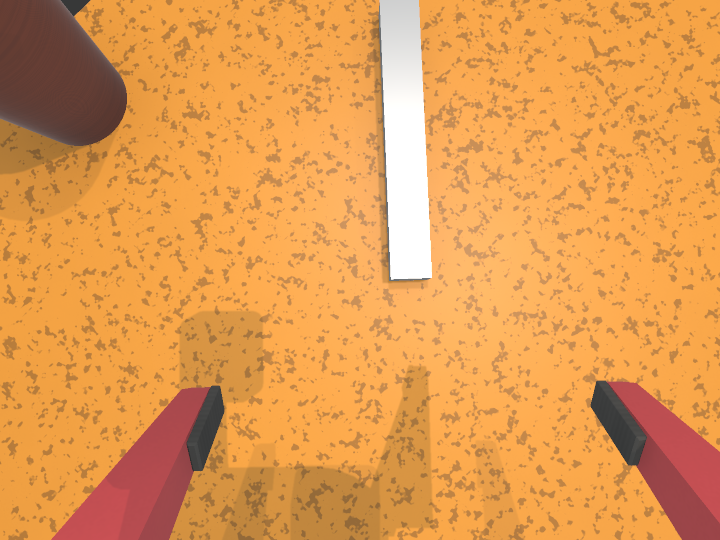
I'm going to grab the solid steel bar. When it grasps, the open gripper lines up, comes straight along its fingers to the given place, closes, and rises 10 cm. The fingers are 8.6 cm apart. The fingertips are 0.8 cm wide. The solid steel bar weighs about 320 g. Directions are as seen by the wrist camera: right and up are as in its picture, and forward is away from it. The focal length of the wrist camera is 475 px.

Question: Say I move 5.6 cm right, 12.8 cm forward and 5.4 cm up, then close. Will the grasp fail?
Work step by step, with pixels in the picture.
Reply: Open fingertips: (407, 221) and (578, 218)
Their height above the table: 0.6 cm
Way in: a finger hits the solid steel bar at (406, 235).
Answer: Yes.

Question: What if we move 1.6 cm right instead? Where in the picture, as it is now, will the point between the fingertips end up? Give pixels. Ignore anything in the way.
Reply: (474, 395)
